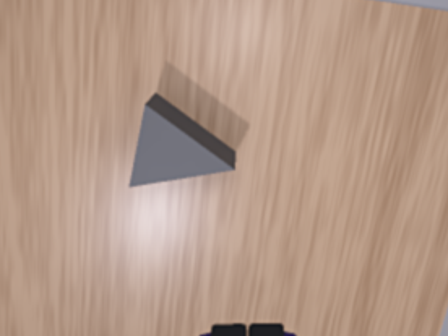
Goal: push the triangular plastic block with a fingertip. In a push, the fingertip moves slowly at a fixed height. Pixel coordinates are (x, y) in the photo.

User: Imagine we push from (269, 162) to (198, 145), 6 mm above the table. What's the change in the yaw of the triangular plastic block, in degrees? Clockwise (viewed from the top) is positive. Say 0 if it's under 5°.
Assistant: 0
